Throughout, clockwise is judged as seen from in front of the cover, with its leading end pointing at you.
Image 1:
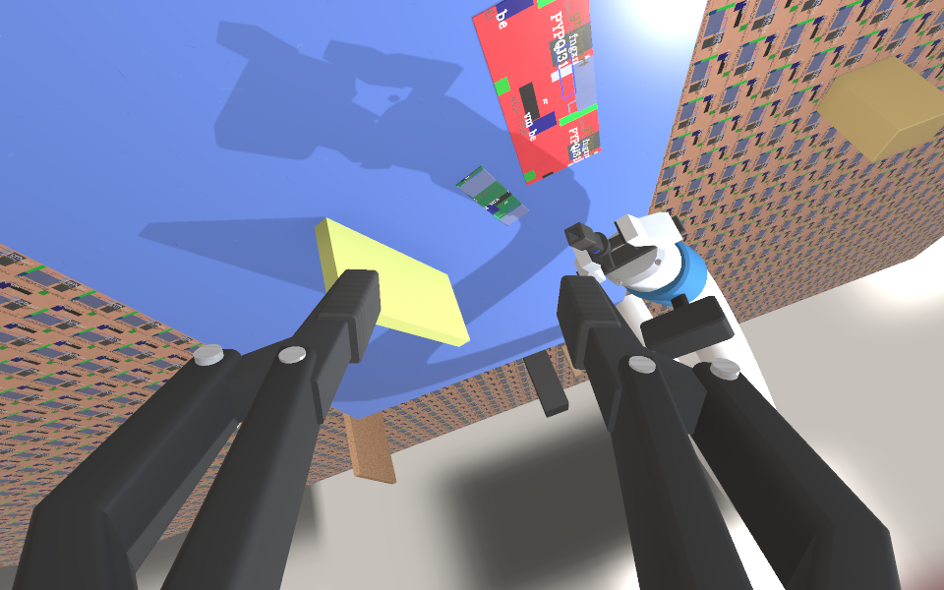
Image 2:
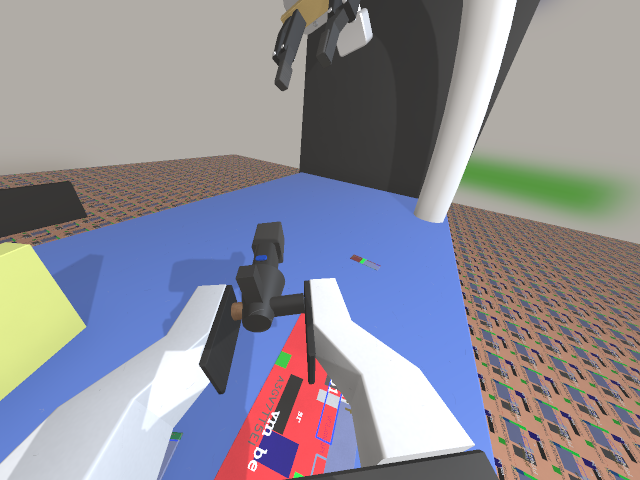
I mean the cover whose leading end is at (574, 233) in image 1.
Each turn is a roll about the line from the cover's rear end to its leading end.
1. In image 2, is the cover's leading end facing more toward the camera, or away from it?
away
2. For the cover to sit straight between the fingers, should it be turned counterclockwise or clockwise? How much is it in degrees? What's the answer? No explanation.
5.1° counterclockwise
